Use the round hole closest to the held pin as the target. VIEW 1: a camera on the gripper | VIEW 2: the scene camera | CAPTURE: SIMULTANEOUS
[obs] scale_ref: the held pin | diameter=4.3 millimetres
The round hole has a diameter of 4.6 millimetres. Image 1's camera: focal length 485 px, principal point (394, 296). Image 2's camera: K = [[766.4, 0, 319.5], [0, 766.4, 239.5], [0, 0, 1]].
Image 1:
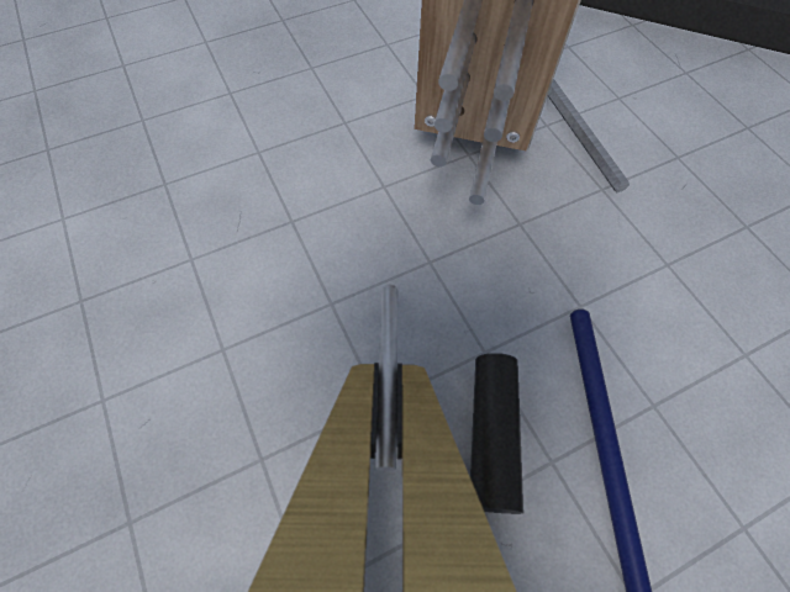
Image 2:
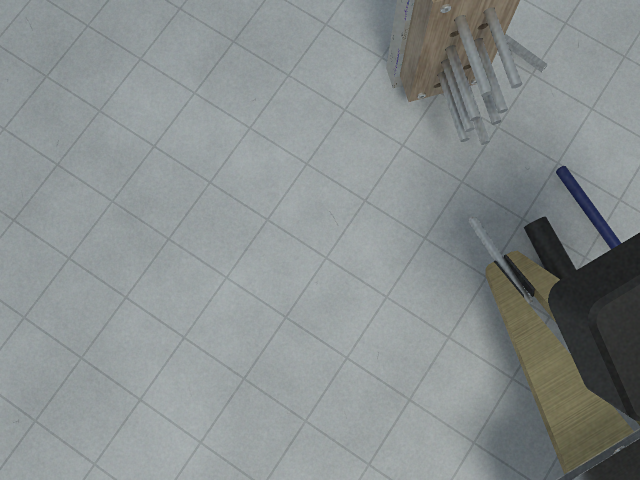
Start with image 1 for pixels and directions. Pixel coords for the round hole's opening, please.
(457, 110)

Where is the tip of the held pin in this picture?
(390, 285)

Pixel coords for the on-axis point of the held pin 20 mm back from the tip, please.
(388, 356)

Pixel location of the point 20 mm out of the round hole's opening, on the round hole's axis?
(444, 157)

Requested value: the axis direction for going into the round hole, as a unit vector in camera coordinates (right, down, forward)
[0.25, -0.86, 0.45]

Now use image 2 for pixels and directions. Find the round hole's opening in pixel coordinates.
(438, 85)

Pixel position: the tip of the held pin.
(470, 217)

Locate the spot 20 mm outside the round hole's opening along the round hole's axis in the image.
(451, 124)

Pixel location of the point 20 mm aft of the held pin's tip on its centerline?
(495, 254)

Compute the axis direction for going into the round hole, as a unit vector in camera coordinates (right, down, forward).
[-0.27, -0.93, 0.23]

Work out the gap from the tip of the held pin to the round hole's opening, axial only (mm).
64 mm

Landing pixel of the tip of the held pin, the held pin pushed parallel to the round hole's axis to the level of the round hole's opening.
(427, 90)

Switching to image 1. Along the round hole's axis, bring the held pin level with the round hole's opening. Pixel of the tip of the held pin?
(441, 114)

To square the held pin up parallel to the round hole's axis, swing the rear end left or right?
left

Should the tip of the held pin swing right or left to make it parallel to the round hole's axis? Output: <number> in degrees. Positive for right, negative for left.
13

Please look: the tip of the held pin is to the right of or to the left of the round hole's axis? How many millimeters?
left, 4 mm

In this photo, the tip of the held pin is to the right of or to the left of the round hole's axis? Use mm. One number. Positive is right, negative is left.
-4

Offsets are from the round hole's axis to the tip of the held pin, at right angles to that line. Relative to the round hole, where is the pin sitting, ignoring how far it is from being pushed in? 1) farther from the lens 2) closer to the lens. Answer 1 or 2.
1

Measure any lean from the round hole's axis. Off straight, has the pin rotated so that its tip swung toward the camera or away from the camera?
Away from the camera

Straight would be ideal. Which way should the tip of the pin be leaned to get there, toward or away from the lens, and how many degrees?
Toward the lens, 7°
